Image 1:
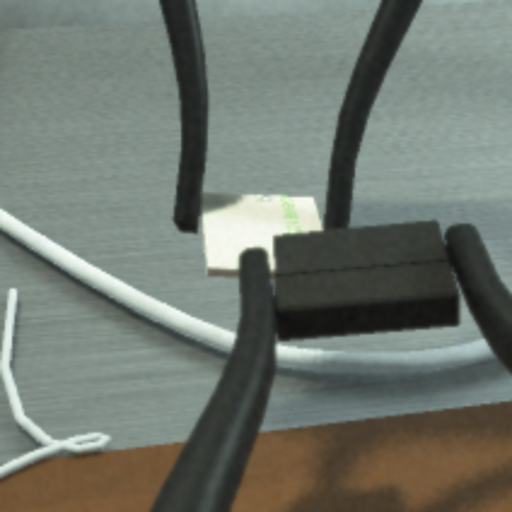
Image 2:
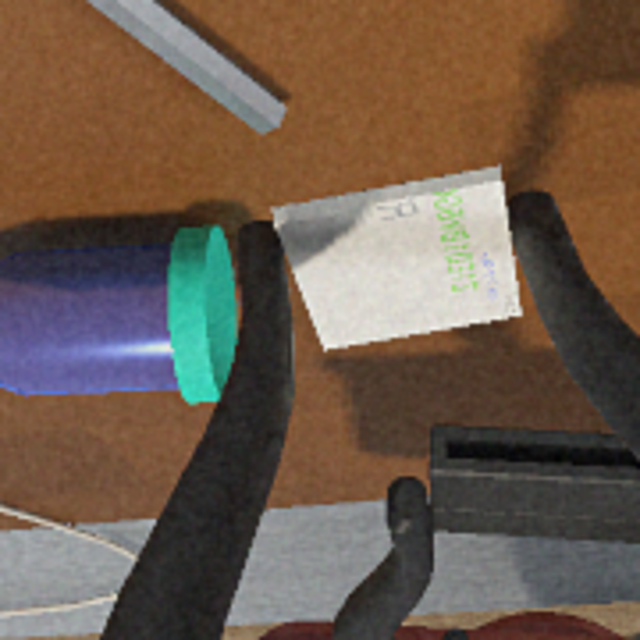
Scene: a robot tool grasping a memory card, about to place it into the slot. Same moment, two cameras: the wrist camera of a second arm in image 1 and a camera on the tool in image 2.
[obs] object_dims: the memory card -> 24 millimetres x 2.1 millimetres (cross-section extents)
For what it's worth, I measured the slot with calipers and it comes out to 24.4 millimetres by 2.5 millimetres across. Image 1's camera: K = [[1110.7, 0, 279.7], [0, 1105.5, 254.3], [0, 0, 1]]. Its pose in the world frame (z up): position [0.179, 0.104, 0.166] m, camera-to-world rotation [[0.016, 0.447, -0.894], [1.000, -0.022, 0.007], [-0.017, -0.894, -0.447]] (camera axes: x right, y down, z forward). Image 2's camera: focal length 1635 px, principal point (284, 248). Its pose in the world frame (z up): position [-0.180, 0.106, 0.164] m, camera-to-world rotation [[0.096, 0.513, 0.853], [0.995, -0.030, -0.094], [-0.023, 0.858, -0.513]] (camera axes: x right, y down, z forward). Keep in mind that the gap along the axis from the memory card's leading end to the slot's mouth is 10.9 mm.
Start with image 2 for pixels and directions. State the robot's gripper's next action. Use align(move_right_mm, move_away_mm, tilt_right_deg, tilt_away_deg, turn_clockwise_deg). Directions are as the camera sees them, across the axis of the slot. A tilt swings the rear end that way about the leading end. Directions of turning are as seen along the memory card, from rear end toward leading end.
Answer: align(15.5, -11.6, 5, 0, 11)
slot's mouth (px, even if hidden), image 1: (356, 242)
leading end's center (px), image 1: (271, 274)
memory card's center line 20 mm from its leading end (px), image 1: (261, 225)
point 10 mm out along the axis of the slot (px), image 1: (352, 215)
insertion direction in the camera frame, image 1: [0.02, 0.50, -0.87]
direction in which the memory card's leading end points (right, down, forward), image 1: [0.11, 0.49, -0.87]
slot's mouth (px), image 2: (546, 453)
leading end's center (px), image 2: (421, 325)
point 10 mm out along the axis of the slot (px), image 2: (550, 423)
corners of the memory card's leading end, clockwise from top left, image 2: (322, 335), (518, 300), (521, 316), (324, 350)
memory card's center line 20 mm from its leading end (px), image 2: (400, 248)
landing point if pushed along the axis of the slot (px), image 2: (423, 361)
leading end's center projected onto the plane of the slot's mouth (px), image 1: (272, 305)
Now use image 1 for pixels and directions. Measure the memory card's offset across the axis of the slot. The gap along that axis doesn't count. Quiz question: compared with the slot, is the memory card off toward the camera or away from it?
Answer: Away from it
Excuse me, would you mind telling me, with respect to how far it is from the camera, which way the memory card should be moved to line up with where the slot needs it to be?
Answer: Nearer the camera
